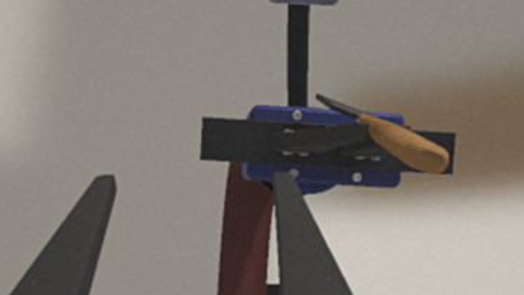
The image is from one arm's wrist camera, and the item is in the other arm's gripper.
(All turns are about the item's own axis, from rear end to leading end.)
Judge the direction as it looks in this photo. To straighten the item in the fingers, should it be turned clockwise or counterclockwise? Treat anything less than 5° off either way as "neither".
Counterclockwise
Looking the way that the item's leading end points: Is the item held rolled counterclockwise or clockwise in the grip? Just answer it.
Counterclockwise
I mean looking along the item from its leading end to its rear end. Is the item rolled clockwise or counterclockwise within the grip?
Clockwise
